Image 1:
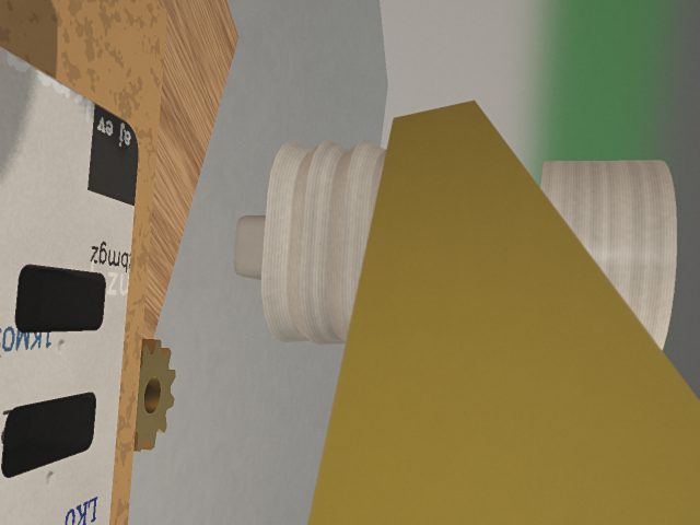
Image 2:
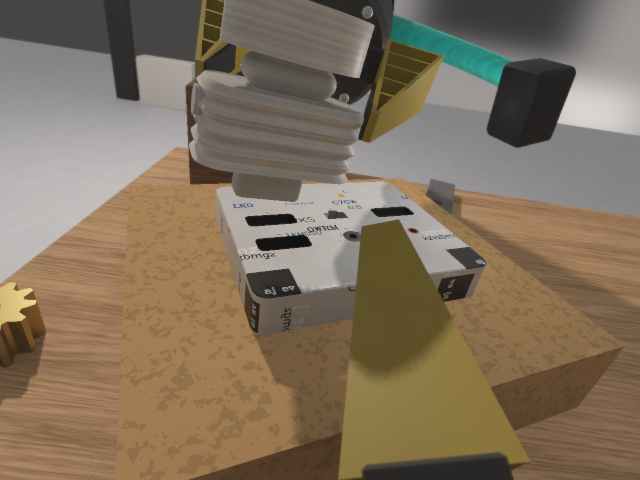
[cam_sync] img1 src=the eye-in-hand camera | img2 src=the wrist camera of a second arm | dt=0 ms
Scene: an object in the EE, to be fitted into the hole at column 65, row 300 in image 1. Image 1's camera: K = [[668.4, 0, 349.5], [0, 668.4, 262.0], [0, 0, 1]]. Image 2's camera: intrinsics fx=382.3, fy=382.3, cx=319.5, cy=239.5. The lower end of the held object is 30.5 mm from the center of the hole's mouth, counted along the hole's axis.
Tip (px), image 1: (265, 252)
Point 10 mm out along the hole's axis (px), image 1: (120, 303)
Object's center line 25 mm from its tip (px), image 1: (397, 257)
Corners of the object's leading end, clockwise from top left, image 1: (237, 214), (291, 234), (288, 283), (232, 274)
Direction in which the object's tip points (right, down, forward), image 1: [-0.95, -0.04, 0.30]
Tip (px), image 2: (264, 194)
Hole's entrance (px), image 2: (284, 242)
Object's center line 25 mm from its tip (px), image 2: (278, 130)
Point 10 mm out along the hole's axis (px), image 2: (285, 223)
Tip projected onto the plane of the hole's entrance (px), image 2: (260, 258)
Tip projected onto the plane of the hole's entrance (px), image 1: (111, 246)
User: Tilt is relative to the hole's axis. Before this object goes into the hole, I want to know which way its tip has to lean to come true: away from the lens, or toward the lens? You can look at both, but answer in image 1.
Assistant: Toward the lens
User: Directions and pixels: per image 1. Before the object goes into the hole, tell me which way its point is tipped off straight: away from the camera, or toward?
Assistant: Away
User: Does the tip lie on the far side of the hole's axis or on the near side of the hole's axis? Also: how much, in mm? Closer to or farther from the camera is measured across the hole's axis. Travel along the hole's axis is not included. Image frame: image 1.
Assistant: 14 mm to the far side
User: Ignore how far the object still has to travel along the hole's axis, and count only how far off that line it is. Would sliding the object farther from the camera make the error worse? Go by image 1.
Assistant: Yes
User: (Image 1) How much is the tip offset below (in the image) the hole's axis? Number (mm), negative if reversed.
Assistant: -10
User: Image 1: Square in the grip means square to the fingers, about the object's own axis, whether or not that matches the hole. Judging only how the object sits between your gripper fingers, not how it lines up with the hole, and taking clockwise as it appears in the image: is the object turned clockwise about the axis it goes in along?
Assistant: No
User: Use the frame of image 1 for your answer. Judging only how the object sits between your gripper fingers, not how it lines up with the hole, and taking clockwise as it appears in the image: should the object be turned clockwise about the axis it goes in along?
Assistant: Yes
